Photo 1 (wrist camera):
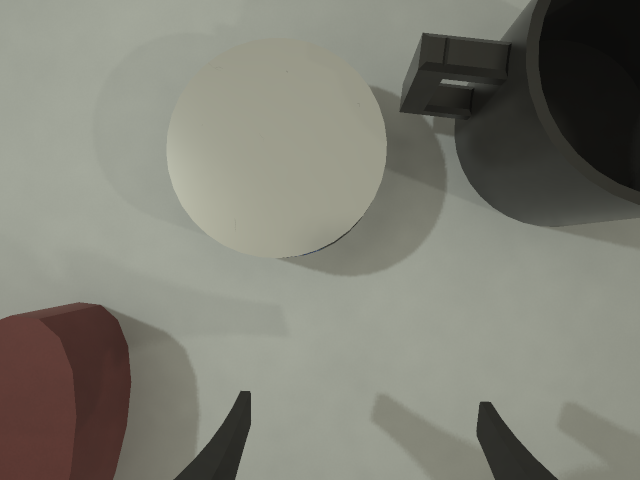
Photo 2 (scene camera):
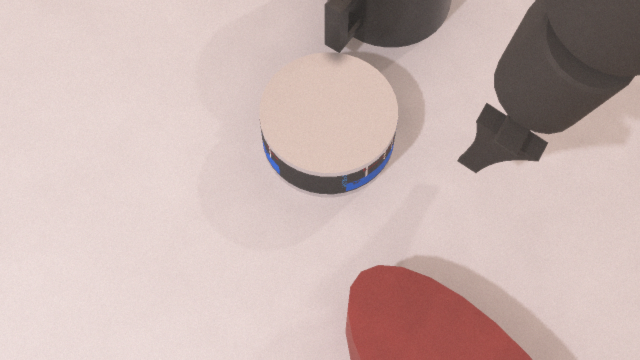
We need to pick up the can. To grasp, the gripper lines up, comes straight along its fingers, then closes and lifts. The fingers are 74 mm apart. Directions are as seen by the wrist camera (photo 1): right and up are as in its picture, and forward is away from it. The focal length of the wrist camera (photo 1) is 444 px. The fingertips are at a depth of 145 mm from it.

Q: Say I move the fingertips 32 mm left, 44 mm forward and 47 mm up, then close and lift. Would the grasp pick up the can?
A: No

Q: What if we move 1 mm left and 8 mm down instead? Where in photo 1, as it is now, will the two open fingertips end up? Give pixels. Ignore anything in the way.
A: (248, 431) and (475, 442)

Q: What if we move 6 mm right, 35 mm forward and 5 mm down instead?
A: (278, 386) and (461, 394)

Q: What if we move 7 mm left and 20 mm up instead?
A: (228, 346) and (454, 356)

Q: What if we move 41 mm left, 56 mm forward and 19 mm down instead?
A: (180, 401) and (342, 408)

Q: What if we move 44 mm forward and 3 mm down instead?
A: (266, 376) and (441, 383)

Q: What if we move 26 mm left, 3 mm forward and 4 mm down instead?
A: (176, 414) and (396, 424)

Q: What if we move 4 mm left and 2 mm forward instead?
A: (238, 404) and (462, 414)
